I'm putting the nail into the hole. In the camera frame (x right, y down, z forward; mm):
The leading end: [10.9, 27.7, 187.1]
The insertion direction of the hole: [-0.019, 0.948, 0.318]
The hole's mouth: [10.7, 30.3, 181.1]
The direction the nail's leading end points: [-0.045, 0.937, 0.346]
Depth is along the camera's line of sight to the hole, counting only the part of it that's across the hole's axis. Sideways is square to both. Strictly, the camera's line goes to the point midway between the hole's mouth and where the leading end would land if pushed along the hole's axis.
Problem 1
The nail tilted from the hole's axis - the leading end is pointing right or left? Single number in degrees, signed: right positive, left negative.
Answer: -2
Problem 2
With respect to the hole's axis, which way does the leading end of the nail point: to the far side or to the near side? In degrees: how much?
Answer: Far side, 2 degrees
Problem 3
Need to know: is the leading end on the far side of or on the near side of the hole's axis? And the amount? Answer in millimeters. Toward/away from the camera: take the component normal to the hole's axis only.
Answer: Far side, 6.5 mm
